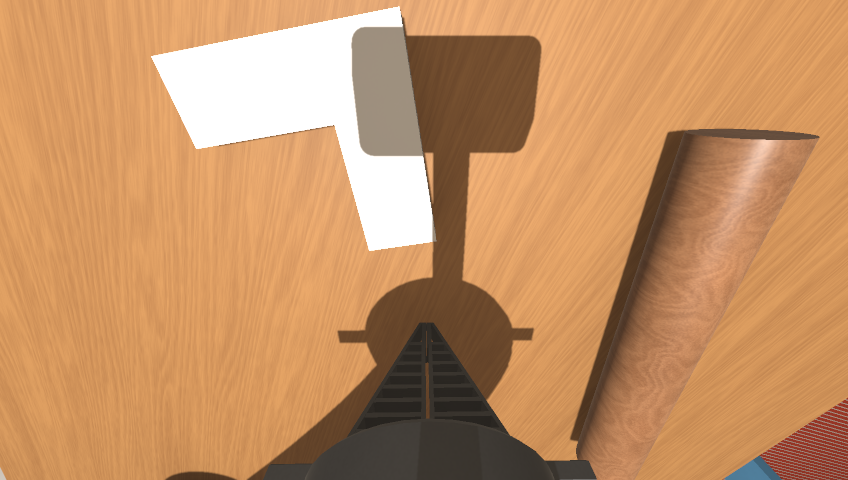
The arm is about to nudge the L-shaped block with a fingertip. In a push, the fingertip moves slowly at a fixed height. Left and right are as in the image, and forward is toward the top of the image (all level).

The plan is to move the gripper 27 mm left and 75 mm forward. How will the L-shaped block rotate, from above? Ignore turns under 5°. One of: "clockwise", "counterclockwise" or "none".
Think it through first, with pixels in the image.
The push goes from [426, 329] to [363, 194].
In the image, it goes mostly up.
The center of mass is at [335, 126].
The push's line passes through the center of mass.
Pushing up, through the center of mass, slides it with almost no turn.
Answer: none

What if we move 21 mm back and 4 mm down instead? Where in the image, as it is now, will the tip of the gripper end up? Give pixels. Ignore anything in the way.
[426, 352]

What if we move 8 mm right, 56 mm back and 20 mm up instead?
[440, 432]
